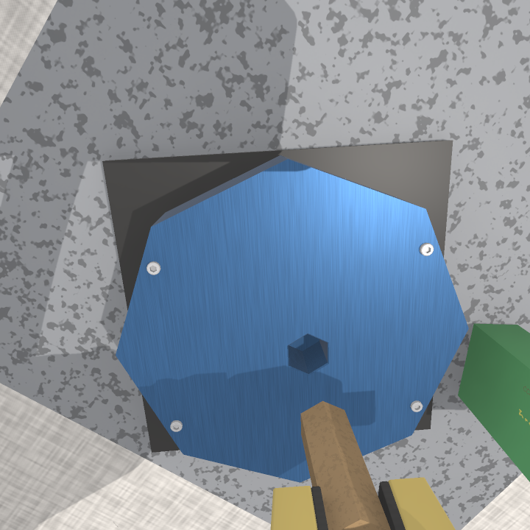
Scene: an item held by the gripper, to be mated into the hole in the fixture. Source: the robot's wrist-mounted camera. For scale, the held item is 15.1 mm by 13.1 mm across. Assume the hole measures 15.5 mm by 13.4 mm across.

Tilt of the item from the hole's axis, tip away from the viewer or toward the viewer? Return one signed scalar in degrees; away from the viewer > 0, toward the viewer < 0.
-1

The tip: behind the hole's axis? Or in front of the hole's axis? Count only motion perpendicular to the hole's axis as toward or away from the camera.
behind

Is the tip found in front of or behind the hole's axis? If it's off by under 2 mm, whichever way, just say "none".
behind
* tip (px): [322, 422]
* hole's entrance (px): [308, 354]
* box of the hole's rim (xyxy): [288, 335, 327, 373]
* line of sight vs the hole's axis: 31°
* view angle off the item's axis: 40°
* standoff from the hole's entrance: 22 mm
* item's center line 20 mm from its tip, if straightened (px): [337, 474]
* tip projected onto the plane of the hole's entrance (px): [310, 380]
